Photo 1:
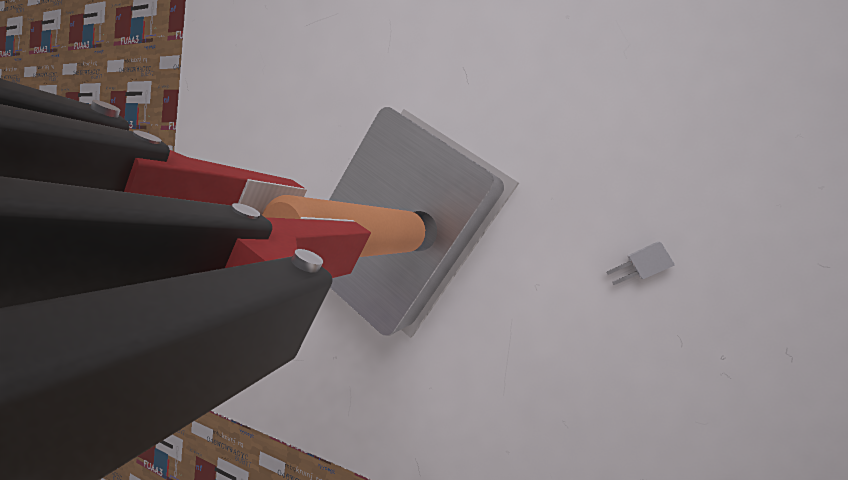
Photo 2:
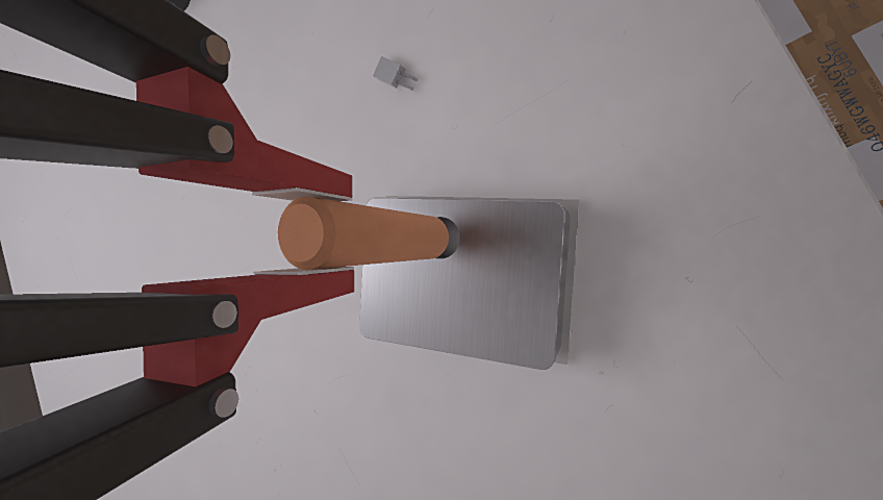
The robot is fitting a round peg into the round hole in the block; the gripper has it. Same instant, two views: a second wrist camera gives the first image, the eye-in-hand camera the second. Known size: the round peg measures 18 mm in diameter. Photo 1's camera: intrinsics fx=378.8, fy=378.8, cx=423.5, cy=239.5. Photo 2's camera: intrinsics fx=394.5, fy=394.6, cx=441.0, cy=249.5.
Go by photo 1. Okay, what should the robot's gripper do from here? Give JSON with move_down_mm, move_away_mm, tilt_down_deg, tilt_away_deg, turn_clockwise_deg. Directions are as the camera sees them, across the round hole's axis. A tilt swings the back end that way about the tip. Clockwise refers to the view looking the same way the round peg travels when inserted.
{"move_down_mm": -0.3, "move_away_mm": -0.1, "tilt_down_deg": 0, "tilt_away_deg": 0, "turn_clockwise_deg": 0}
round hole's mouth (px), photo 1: [418, 231]
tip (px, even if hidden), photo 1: [408, 231]
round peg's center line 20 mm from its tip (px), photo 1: [386, 231]
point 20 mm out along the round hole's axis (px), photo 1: [399, 230]
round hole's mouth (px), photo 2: [440, 237]
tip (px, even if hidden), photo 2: [430, 237]
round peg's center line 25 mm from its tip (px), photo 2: [402, 236]
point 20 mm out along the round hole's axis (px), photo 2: [420, 237]
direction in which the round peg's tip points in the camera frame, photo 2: [0.38, -0.01, 0.92]
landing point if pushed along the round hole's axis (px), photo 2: [440, 237]
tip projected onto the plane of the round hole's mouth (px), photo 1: [418, 231]
